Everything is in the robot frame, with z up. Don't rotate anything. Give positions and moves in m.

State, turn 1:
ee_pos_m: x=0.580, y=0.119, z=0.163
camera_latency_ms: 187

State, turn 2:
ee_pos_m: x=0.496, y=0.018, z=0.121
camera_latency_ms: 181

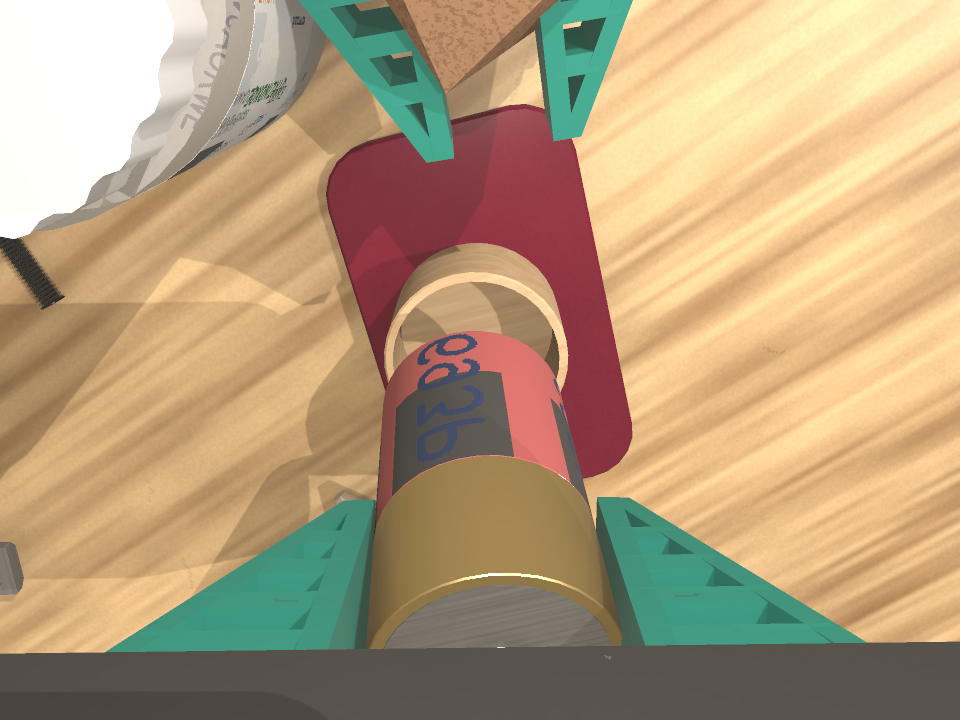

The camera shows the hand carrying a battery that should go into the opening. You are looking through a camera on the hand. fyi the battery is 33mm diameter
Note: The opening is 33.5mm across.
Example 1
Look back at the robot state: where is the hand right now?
x=0.496, y=0.018, z=0.121

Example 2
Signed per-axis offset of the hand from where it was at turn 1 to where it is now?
x=-0.084, y=-0.101, z=-0.042

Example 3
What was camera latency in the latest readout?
181 ms
